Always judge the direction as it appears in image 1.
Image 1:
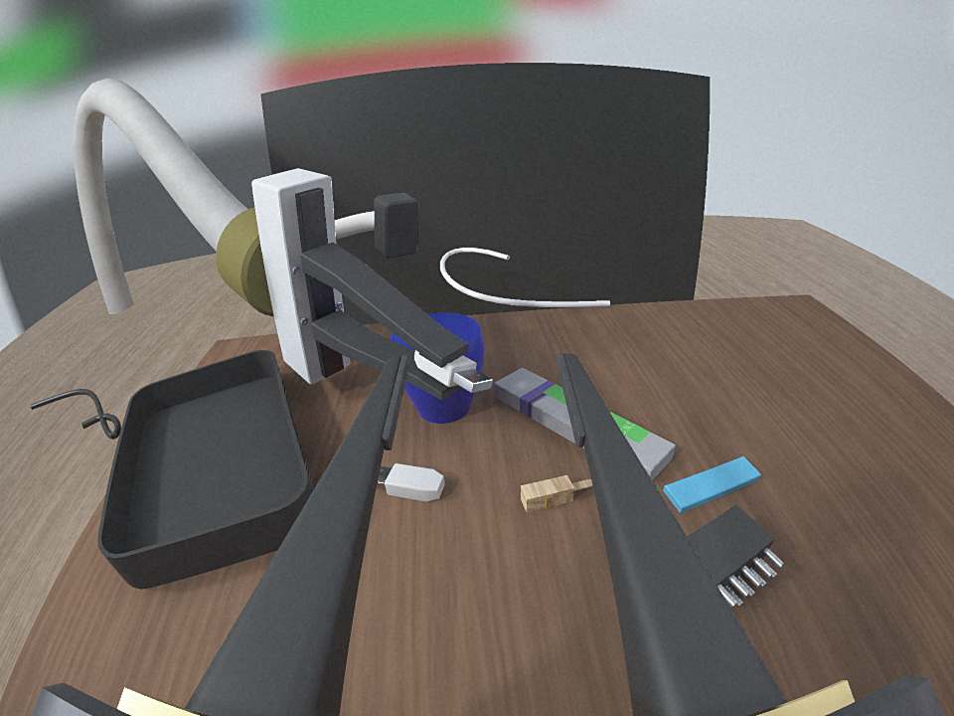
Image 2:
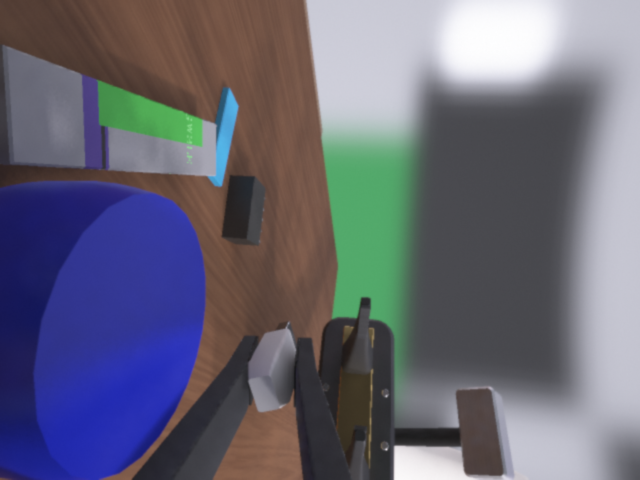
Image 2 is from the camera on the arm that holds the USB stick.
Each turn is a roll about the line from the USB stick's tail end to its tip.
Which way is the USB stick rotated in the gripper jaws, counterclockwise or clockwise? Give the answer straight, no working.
Clockwise
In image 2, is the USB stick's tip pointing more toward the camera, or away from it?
Away
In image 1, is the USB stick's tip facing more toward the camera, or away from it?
Toward
